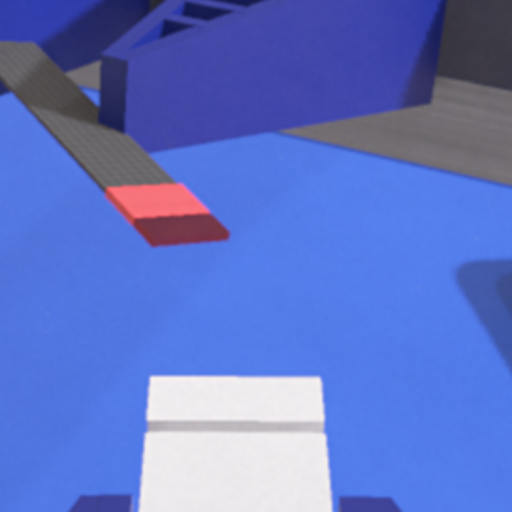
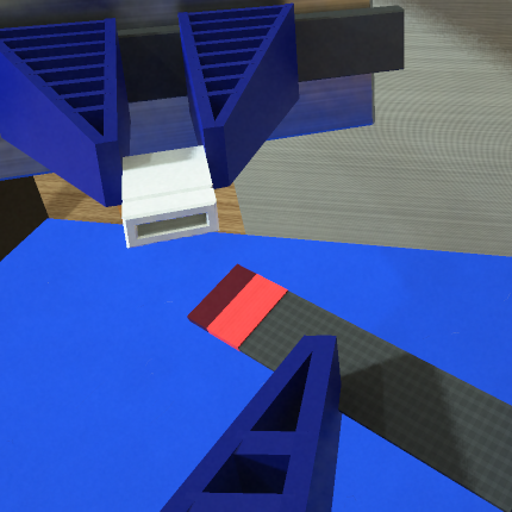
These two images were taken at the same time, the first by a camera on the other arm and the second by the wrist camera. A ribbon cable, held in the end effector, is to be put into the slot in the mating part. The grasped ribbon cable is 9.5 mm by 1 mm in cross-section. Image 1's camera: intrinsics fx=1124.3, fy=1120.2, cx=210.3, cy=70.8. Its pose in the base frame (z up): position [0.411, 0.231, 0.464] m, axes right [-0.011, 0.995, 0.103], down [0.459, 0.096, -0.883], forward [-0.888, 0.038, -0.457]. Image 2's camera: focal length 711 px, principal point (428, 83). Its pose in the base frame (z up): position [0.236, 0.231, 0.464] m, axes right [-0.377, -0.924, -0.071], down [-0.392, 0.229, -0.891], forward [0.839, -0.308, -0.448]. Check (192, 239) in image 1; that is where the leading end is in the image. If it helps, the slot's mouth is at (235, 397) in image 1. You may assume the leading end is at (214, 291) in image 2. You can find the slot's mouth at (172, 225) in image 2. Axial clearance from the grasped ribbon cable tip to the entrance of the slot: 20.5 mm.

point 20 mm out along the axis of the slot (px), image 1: (235, 246)
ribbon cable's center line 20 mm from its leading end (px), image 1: (100, 145)
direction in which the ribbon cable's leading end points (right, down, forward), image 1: [0.53, 0.43, -0.73]
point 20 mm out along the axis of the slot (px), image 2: (181, 299)
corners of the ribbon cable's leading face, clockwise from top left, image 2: (237, 263), (239, 268), (189, 321), (186, 316)
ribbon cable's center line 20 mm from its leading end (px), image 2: (321, 351)
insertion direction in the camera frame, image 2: [-0.37, -0.33, 0.87]
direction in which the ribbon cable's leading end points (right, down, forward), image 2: [-0.82, -0.21, 0.53]
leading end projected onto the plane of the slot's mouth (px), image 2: (200, 218)
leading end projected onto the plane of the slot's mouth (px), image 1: (184, 394)
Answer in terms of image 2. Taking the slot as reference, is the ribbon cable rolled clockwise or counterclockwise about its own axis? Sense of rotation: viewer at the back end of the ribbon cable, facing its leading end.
counterclockwise
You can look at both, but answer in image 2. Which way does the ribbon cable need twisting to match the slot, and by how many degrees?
Clockwise, 20°
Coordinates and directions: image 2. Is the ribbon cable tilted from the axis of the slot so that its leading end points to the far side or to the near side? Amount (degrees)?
1 degree to the near side
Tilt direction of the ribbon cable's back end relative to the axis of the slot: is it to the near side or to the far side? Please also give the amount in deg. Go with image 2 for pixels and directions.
1 degree to the far side
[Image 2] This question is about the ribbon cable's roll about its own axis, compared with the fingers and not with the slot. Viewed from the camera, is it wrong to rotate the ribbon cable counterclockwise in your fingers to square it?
Yes
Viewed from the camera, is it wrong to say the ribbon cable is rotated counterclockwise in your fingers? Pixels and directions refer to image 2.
No
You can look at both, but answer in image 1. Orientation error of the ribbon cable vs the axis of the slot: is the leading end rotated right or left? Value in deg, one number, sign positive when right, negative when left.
+33
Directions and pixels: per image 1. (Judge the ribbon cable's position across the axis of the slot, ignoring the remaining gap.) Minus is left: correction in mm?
4.3 mm
